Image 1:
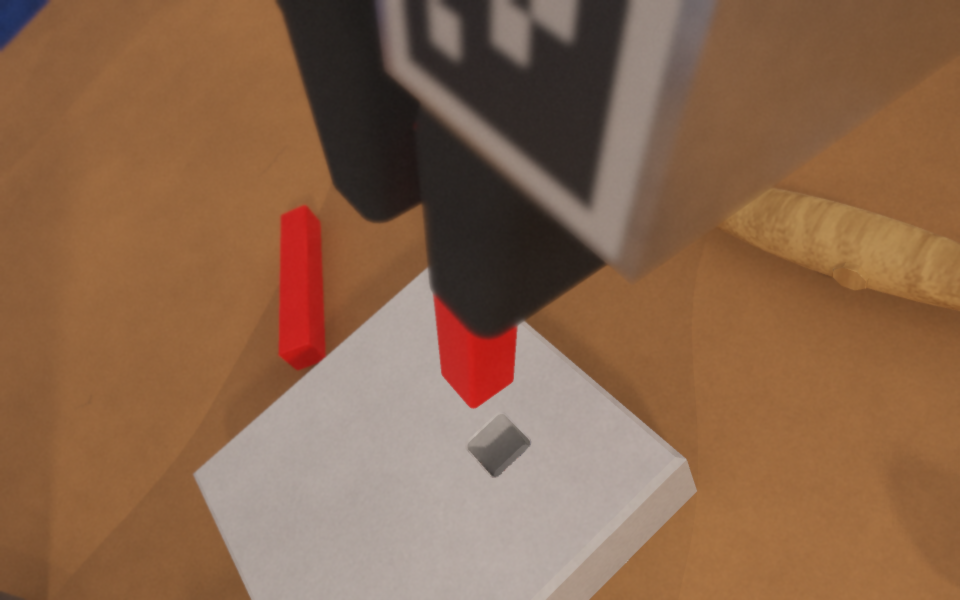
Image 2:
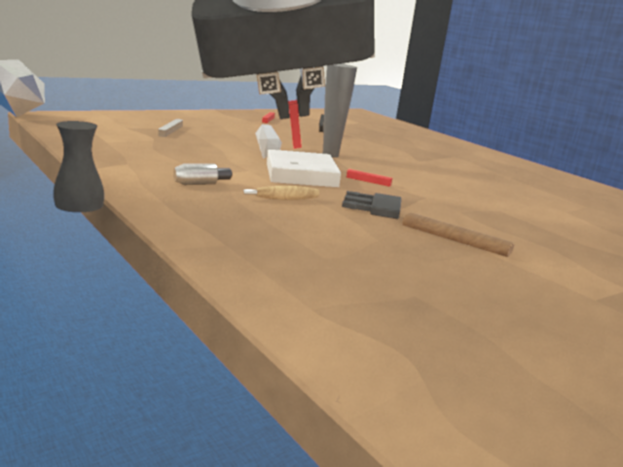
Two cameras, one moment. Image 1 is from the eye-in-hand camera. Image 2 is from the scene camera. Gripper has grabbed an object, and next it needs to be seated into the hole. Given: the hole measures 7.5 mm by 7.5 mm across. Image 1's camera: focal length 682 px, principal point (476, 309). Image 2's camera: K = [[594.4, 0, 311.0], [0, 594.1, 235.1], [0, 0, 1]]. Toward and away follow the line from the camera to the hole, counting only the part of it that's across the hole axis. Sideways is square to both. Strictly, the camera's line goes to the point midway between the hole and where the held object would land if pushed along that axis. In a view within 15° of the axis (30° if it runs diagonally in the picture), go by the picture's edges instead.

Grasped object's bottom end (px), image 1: (477, 376)
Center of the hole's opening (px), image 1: (497, 443)
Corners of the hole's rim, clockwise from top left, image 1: (464, 445), (501, 410), (532, 442), (494, 478)
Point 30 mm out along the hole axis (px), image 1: (410, 341)
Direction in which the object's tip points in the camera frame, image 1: [0.01, 0.57, 0.82]
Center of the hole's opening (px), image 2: (294, 163)
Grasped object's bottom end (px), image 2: (297, 146)
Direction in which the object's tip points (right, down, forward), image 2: [0.08, 0.78, 0.62]
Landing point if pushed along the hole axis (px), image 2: (295, 164)
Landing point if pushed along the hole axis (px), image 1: (515, 426)
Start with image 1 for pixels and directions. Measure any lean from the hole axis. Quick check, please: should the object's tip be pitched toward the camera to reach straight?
Yes
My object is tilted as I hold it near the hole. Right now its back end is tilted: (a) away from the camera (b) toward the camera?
b
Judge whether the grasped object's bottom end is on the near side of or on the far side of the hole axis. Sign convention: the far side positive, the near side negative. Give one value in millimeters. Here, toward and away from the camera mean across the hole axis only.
0.4
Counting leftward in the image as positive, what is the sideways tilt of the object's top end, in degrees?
-17°
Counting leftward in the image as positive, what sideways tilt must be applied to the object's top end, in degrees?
17°
